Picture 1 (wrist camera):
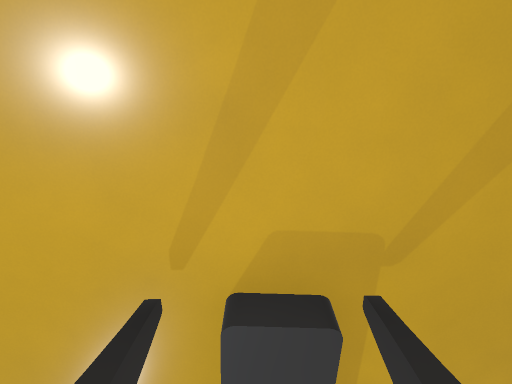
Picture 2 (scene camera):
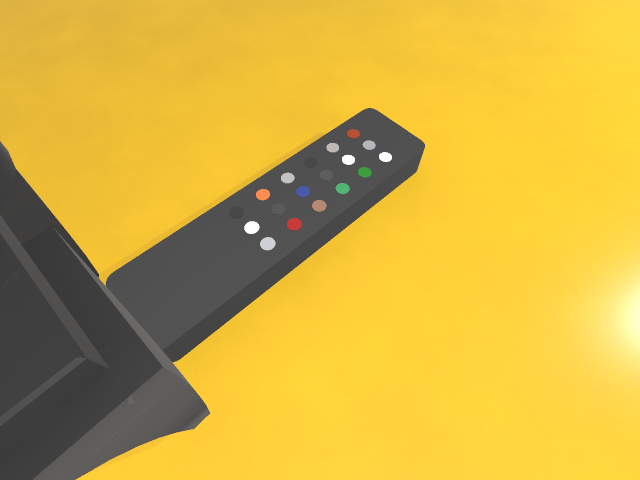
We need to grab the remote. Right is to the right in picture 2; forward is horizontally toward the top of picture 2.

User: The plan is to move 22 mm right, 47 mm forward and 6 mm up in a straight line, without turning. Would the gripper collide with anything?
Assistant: No.
